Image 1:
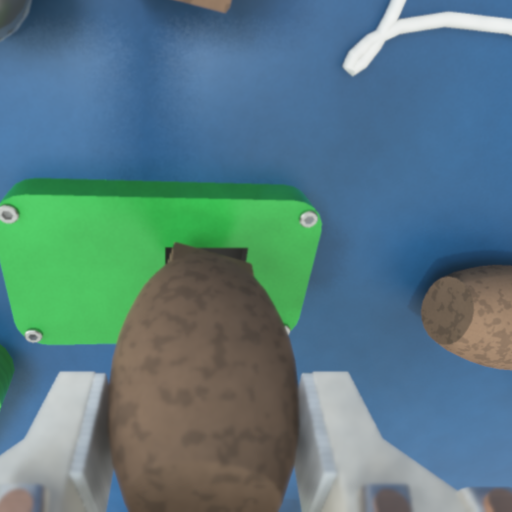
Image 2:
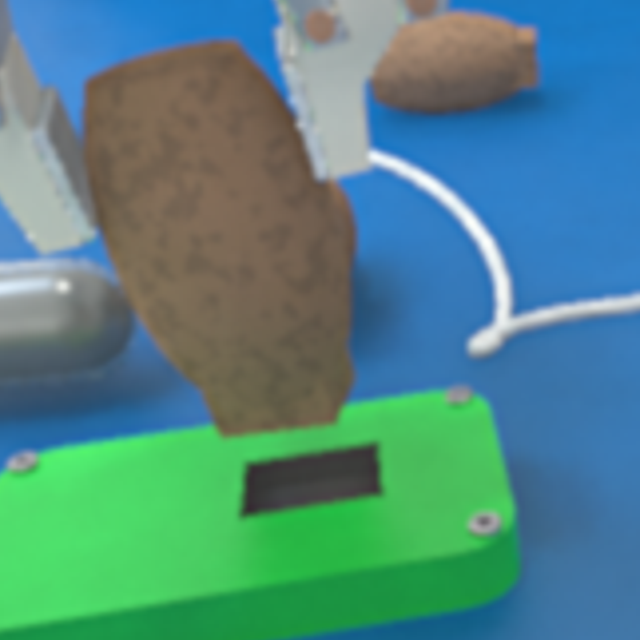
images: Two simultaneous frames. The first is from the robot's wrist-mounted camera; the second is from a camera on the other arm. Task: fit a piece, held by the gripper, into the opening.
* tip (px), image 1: (204, 274)
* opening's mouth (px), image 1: (205, 273)
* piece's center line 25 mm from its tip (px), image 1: (204, 334)
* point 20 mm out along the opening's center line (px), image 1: (212, 314)
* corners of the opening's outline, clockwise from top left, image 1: (165, 247), (248, 247), (241, 296), (164, 296)
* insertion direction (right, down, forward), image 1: [-0.10, -0.53, 0.84]
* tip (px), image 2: (290, 410)
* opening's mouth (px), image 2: (311, 478)
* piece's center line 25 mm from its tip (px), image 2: (245, 286)
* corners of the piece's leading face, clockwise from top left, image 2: (249, 396), (355, 382), (336, 425), (223, 438)
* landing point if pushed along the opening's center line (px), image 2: (303, 459)
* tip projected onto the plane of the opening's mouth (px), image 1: (201, 253)

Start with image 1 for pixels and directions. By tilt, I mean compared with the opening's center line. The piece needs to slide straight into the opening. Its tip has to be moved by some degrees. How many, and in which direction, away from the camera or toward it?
2 degrees, toward the camera.

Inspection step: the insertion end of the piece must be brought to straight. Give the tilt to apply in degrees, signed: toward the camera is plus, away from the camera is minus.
2°

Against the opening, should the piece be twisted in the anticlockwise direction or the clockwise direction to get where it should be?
anticlockwise

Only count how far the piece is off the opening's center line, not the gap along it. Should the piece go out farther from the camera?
Yes

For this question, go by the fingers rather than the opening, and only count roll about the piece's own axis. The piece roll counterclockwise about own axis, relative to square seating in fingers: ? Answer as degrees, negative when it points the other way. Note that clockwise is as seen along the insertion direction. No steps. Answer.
-18

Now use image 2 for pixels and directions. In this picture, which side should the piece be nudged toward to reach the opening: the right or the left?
It should be nudged toward the right.

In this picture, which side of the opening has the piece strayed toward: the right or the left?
It has strayed toward the left.

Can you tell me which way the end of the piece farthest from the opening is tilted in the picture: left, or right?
Left

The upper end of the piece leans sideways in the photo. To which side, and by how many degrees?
Left, 6°

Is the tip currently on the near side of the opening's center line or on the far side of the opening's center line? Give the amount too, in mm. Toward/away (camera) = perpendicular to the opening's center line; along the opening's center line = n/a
7.6 mm to the far side

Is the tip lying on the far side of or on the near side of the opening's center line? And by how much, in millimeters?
7.6 mm to the far side
